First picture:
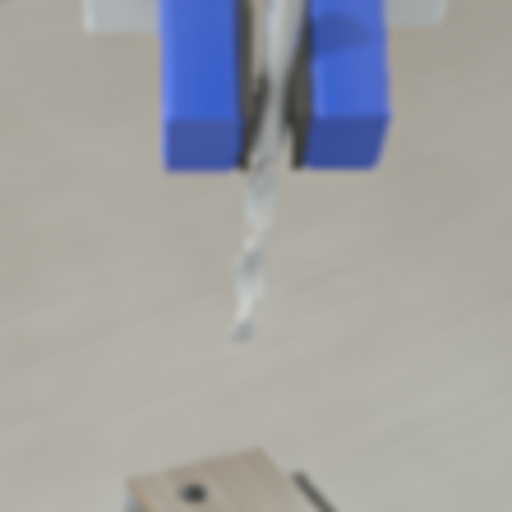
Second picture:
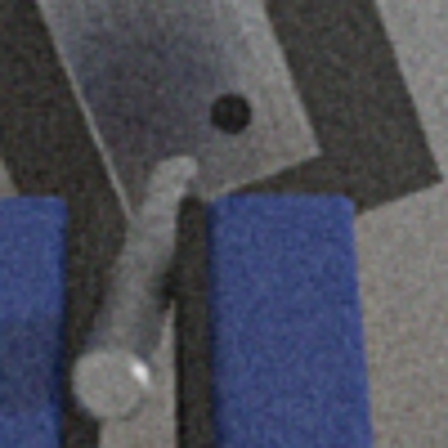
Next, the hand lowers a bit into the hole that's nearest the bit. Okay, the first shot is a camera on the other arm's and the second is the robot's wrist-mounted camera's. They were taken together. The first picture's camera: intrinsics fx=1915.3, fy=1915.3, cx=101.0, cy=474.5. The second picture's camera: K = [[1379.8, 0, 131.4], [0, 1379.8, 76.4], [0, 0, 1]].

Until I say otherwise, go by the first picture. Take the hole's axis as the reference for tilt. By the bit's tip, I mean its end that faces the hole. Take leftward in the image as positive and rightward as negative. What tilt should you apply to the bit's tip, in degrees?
-6°

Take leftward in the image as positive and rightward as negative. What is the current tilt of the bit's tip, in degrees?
6°

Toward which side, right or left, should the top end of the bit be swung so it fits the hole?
left

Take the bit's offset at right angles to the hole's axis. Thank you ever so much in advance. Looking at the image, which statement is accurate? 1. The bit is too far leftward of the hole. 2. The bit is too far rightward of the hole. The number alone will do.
2

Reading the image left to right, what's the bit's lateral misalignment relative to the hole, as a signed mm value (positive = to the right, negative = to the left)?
+7 mm

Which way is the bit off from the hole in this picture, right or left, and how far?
Right, 7 mm
